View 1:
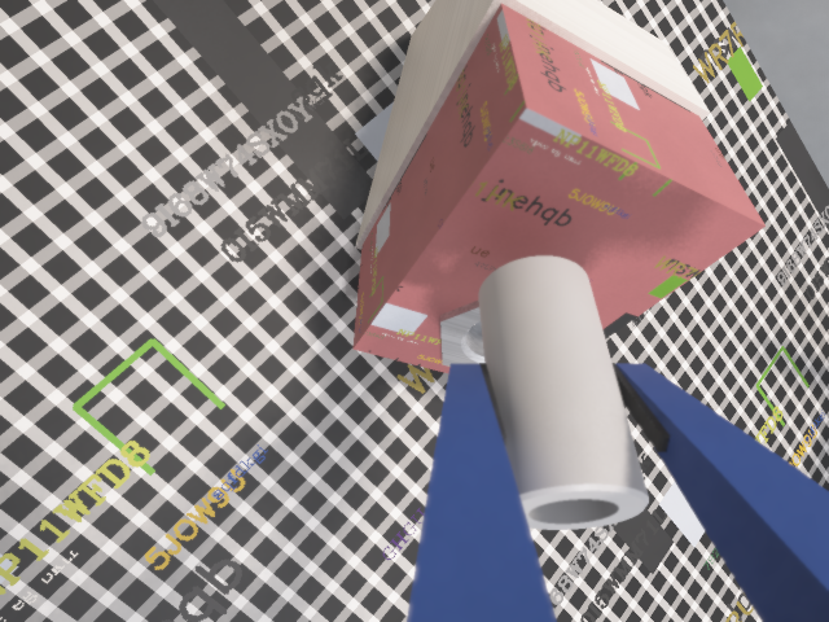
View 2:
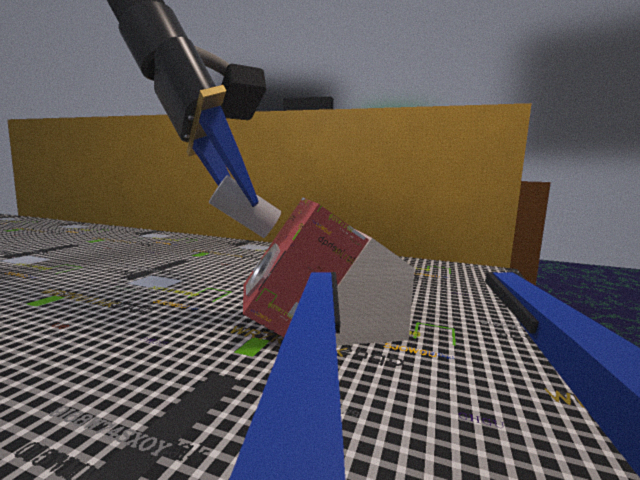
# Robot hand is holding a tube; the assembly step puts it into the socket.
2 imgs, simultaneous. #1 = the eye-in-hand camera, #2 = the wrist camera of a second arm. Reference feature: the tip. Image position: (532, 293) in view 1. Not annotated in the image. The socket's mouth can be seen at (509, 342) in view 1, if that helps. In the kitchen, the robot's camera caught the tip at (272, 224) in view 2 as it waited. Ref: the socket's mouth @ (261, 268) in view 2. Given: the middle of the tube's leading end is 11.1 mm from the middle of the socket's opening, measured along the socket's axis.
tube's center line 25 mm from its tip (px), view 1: (547, 373)
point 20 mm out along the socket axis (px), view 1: (516, 393)
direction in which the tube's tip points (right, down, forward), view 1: [0.00, -0.80, 0.60]
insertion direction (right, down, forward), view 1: [0.00, -0.80, 0.60]
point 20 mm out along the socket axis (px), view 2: (241, 256)
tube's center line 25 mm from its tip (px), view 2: (248, 209)
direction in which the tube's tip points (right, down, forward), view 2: [0.80, 0.54, 0.27]
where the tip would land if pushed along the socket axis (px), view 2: (282, 231)
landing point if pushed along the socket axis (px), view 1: (527, 262)
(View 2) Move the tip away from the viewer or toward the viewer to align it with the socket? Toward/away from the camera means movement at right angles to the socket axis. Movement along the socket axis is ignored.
toward
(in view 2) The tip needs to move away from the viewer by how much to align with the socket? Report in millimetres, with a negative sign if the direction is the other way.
-14
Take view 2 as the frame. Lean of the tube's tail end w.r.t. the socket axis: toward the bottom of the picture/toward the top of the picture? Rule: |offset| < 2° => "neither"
neither
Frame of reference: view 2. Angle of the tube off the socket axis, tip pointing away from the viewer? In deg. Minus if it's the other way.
0
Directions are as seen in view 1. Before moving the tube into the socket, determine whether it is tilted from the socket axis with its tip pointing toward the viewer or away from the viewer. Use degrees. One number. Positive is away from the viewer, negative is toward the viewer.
0
